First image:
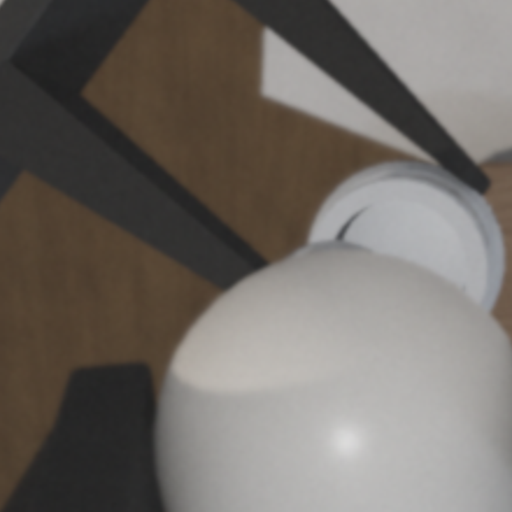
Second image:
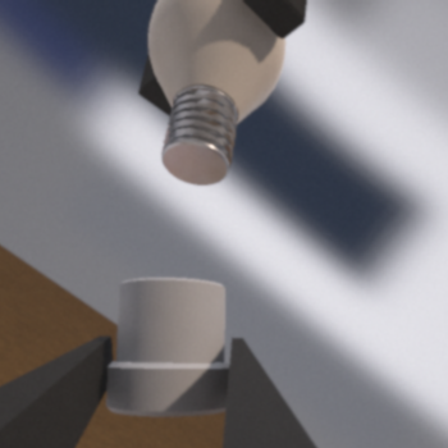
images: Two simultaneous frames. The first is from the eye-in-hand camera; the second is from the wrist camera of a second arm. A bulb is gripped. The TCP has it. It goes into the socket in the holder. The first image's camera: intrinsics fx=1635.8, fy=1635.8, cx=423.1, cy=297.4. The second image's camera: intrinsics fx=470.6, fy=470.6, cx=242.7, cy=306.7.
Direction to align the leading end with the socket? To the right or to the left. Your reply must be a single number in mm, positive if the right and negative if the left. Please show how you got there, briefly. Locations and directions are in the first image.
Leading end at (333, 305), socket at (396, 270)
Gap along the axis ≈ 23.5 mm
Pushed straight in, it lands at (355, 284)
Its miss has a component of 42.0 px to the left
Scale that way ≈ 9.0 px/mm
Offset = 42.0 / 9.0 = 4.7 mm
Answer: 4.7
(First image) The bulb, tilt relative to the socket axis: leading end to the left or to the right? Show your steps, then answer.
Leading end at (333, 305)
30 mm back along its center line: (346, 432)
If it were straight, that would be at (294, 342)
The difference has a component of 49.6 px to the right
At about 12.62 px/mm, that's 49.6 / 12.62 = 3.9 mm
Its tail end leans asin(3.9 / 30) = 7° that way, so its leading end points to the left
Answer: Left
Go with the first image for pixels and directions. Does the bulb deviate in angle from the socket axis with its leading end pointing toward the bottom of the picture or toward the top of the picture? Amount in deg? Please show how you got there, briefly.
Leading end at (333, 305)
30 mm back along its center line: (346, 432)
If it were straight, that would be at (294, 342)
The difference has a component of 92.0 px toward the bottom of the picture
At about 12.55 px/mm, that's 92.0 / 12.55 = 7.3 mm
Its tail end leans asin(7.3 / 30) = 14° that way, so its leading end points toward the top of the picture
Answer: 14° up
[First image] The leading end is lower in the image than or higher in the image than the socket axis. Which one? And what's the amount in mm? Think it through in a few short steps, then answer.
Leading end at (333, 305), socket at (396, 270)
Gap along the axis ≈ 23.5 mm
Pushed straight in, it lands at (355, 284)
Its miss has a component of 14.0 px toward the bottom of the picture
Scale that way ≈ 8.99 px/mm
Offset = 14.0 / 8.99 = 1.6 mm
Answer: 1.6 mm lower
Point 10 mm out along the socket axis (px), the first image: (390, 277)
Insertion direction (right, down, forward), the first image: [0.05, -0.09, 0.99]
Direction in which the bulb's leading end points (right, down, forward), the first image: [-0.09, -0.33, 0.94]
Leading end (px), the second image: (195, 166)
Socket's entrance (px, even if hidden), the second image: (173, 286)
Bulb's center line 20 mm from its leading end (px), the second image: (209, 88)
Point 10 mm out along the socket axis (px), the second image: (174, 236)
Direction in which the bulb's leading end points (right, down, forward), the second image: [-0.12, 0.93, -0.35]
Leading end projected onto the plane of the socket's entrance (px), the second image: (192, 284)
